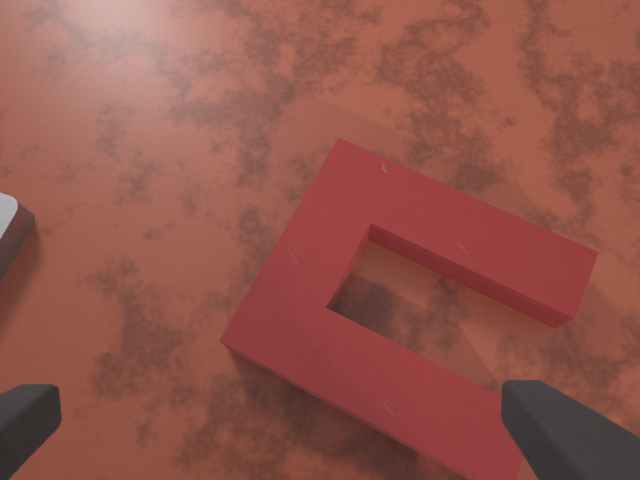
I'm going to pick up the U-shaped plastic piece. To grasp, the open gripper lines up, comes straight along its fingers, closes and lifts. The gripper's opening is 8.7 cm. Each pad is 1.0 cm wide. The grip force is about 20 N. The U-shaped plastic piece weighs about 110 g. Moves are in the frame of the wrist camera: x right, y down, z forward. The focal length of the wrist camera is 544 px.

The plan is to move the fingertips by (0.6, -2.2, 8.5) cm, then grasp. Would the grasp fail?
Yes.

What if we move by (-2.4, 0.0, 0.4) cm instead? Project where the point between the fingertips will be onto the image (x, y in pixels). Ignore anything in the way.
(163, 396)

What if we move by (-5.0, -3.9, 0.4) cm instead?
(36, 205)

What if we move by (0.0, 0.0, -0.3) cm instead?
(278, 407)
